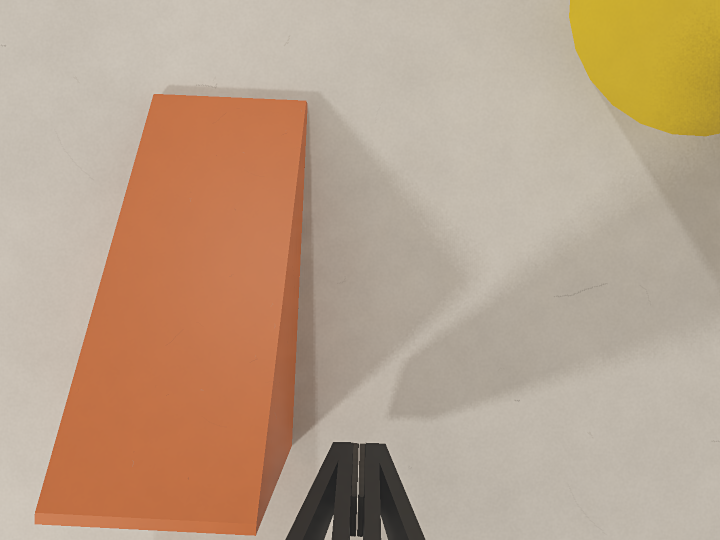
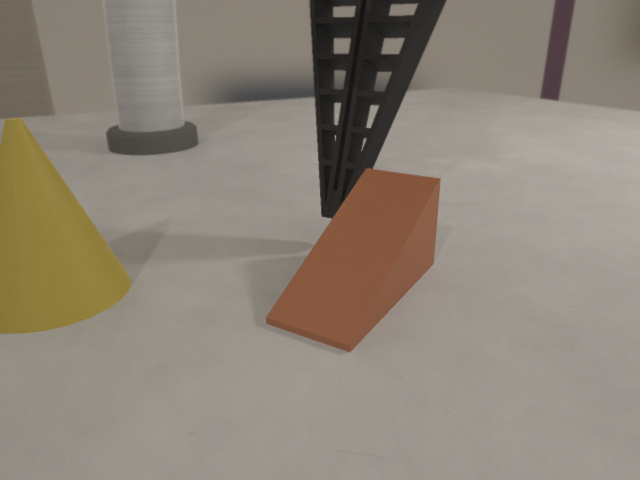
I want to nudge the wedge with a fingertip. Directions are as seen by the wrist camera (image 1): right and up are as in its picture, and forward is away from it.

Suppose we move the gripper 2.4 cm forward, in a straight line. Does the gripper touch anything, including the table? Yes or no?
Yes

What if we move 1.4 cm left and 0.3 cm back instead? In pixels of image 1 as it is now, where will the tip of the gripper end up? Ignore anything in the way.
(295, 468)

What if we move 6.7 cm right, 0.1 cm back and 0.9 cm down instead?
(654, 502)
